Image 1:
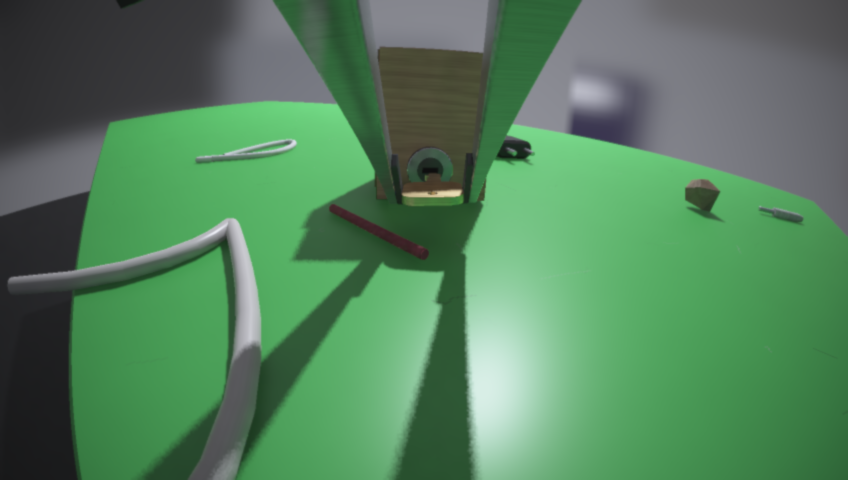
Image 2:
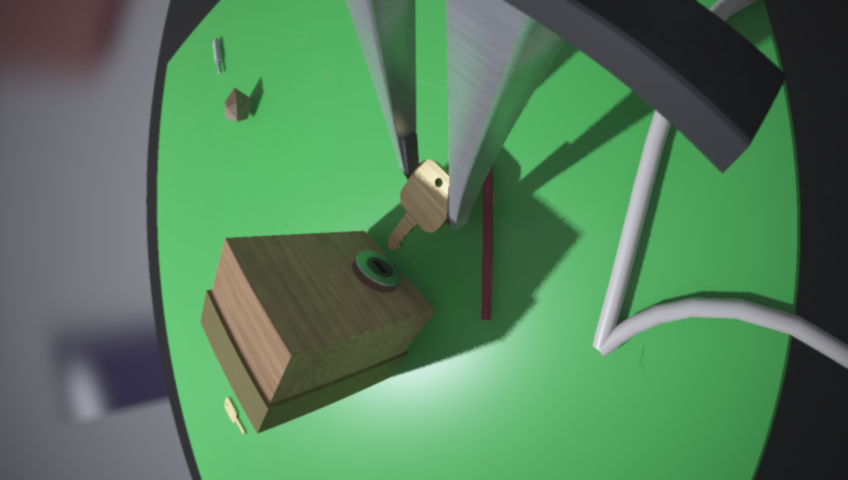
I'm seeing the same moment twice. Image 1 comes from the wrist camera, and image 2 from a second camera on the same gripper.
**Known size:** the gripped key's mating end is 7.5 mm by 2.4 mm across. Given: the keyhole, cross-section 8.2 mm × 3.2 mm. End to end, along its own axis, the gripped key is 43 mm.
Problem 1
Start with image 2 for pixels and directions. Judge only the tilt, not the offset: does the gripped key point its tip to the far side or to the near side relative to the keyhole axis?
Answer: Far side
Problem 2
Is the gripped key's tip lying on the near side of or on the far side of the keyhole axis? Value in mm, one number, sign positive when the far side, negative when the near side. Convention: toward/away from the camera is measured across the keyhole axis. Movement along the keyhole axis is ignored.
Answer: 0
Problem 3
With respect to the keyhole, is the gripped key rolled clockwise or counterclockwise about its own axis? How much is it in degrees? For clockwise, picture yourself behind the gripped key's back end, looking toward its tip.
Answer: Counterclockwise, 4 degrees
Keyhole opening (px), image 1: x=430, y=170
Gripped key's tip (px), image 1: x=432, y=175
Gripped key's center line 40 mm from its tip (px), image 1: x=432, y=199
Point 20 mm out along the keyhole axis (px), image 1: x=435, y=180
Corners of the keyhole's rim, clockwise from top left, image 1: x=422, y=167, x=438, y=167, x=438, y=173, x=422, y=173
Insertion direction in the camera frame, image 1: [-0.10, -0.38, 0.92]
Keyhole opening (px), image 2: x=379, y=267
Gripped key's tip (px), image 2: x=391, y=248
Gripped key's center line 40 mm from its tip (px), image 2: x=443, y=178
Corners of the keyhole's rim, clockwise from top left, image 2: x=372, y=261, x=377, y=260, x=387, y=272, x=382, y=273
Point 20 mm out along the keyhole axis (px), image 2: x=400, y=232
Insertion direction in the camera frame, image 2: [-0.49, 0.77, 0.40]
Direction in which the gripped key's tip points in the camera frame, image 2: [-0.55, 0.70, 0.46]
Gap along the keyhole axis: 11 mm
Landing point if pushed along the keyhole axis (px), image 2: x=380, y=267
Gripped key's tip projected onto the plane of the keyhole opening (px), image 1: x=429, y=170
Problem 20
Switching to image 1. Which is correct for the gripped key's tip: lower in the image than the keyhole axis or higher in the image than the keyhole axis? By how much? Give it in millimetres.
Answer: 0 mm
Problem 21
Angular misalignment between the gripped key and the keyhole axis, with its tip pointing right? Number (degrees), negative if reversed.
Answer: 6
